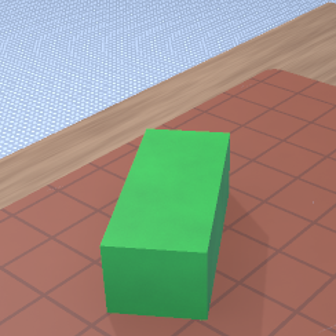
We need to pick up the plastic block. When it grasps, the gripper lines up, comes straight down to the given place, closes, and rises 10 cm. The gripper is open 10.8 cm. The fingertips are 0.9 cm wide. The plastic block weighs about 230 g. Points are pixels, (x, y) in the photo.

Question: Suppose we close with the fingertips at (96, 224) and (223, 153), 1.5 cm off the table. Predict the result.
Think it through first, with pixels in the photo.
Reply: Way in: clear.
The fingers overlap it by 2.7 cm from their tips.
They meet a corner or a slope.
That's too steep for friction to hold.
Answer: It slips out as the fingers close.
